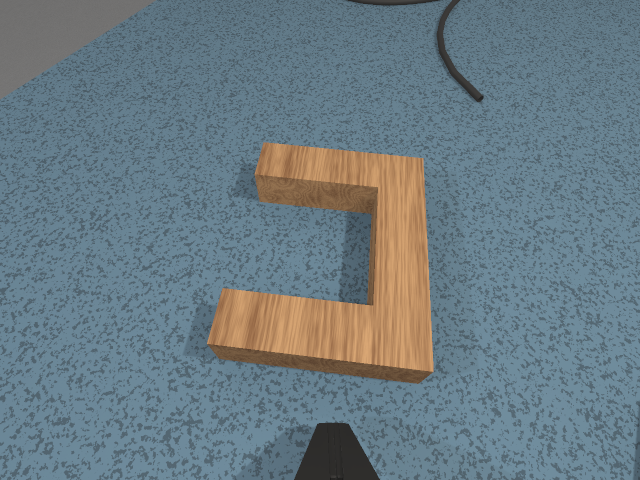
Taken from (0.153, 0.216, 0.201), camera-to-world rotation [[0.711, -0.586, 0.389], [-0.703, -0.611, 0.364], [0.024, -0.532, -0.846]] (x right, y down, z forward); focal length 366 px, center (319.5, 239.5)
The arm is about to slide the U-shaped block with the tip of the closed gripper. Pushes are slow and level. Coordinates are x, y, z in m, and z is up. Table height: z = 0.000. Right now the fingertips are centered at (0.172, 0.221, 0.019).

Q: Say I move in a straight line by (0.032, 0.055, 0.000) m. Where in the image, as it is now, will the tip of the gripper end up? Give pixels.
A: (301, 299)

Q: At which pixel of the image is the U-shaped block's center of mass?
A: (349, 250)

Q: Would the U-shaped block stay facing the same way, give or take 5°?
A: No
